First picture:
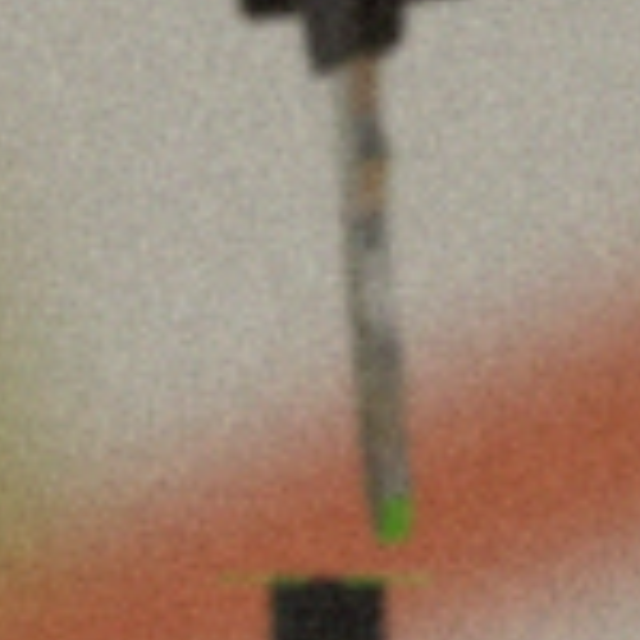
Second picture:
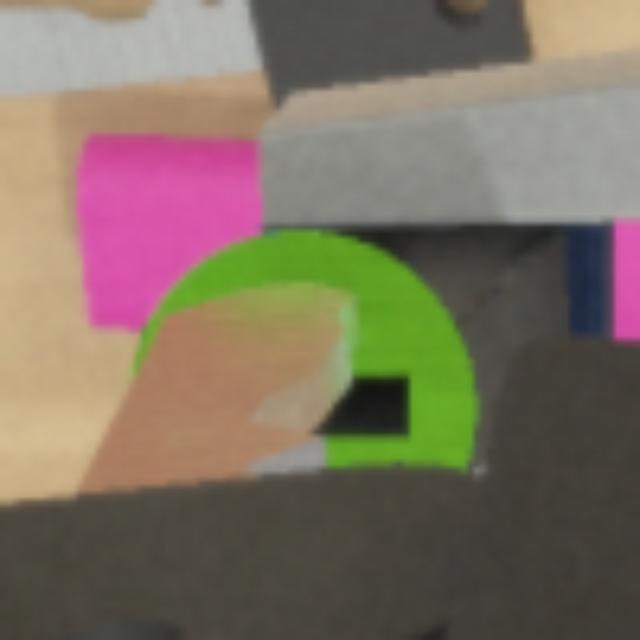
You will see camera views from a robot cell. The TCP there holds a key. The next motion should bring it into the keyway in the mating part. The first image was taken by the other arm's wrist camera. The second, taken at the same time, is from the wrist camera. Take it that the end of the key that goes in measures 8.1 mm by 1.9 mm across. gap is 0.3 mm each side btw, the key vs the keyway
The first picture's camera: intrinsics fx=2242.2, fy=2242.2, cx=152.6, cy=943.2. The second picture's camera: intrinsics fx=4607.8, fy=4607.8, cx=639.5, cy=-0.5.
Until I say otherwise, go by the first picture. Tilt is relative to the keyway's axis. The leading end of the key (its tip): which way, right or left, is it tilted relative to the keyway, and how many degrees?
Right, 6°

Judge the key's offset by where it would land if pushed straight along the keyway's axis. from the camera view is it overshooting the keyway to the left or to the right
to the right

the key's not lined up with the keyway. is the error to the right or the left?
to the right

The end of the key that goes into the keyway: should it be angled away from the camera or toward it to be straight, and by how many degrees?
Toward the camera, 6°

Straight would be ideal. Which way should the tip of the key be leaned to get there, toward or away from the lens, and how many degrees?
Toward the lens, 6°

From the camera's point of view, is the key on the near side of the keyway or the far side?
The far side.

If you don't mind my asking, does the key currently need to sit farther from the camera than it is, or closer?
closer

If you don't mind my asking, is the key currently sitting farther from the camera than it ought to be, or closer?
farther
